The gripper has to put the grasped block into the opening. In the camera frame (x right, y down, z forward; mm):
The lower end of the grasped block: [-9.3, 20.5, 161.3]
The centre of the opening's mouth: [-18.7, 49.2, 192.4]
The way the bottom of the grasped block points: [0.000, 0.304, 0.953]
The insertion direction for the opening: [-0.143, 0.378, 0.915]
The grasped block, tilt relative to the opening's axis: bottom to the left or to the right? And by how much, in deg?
8 deg right

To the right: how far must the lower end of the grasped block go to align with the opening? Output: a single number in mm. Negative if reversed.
-3.6

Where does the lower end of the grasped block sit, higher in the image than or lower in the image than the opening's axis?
Higher
